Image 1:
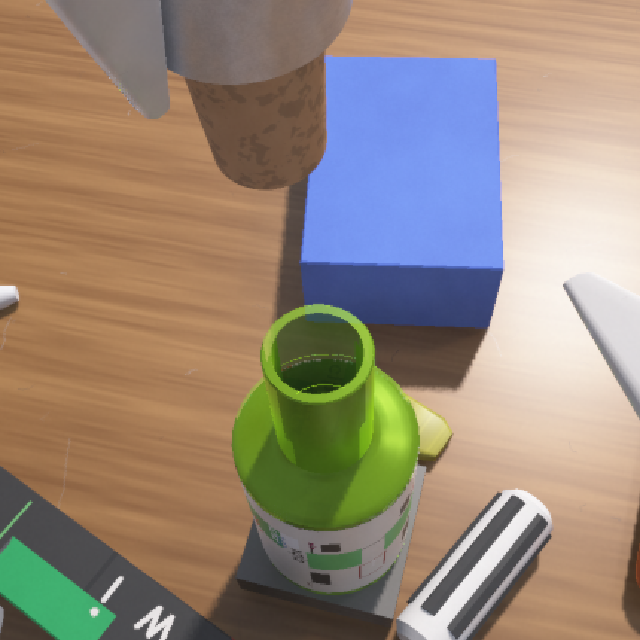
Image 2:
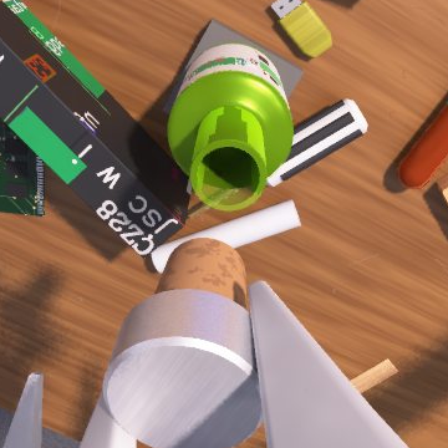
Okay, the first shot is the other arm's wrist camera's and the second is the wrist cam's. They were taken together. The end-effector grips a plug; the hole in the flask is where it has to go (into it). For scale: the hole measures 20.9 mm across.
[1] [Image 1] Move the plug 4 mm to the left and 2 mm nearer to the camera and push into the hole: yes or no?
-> No. That move goes the wrong way. Swing the plug's back end 2° to the right, pivoting on its tip. Move the plug 4 mm to the right and 2 mm nearer to the camera. Then push it straight in.
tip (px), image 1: (269, 142)
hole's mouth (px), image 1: (317, 352)
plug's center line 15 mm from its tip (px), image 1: (256, 73)
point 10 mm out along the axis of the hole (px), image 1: (315, 330)
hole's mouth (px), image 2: (228, 176)
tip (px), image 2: (205, 272)
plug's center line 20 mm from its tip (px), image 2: (196, 325)
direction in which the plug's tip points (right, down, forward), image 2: [0.05, -0.50, 0.86]
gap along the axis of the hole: 67 mm
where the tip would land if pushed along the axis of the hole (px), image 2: (216, 168)
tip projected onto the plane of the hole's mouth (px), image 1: (297, 346)
